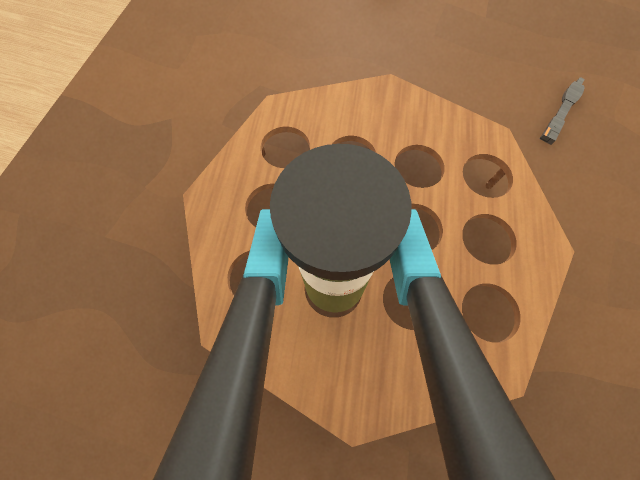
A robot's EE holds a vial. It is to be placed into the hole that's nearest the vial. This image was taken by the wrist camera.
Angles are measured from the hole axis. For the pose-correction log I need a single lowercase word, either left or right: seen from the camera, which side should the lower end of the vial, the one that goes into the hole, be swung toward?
left
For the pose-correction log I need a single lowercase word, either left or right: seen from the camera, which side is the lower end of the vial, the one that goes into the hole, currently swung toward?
right
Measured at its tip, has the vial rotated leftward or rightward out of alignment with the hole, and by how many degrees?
Rightward, 2°
